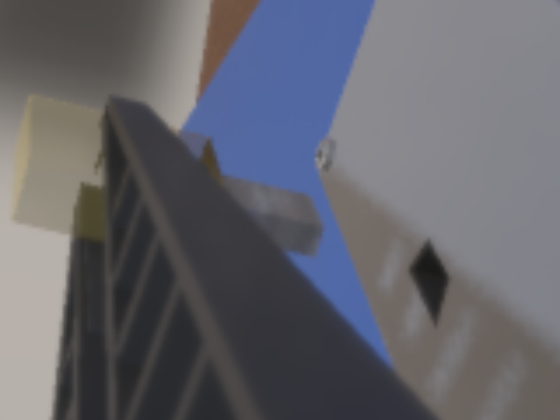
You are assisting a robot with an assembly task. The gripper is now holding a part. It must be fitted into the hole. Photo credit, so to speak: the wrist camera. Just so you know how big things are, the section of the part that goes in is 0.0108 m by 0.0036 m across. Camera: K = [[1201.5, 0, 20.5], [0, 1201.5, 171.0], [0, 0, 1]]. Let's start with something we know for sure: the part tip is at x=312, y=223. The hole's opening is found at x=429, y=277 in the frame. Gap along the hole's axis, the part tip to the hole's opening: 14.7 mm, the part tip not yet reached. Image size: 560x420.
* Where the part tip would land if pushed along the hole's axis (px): x=428, y=249

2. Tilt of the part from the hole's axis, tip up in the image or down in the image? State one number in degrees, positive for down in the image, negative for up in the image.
+1

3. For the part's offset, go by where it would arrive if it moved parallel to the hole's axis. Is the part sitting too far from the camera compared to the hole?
Yes

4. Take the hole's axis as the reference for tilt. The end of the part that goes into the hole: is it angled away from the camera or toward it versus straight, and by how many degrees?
Away from the camera, 3°

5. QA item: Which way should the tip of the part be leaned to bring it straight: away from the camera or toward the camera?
The tip should be leaned 3° toward the camera.
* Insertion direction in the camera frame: [0.98, 0.21, 0.04]
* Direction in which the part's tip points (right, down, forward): [0.97, 0.23, 0.09]
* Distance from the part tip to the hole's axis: 4.1 mm
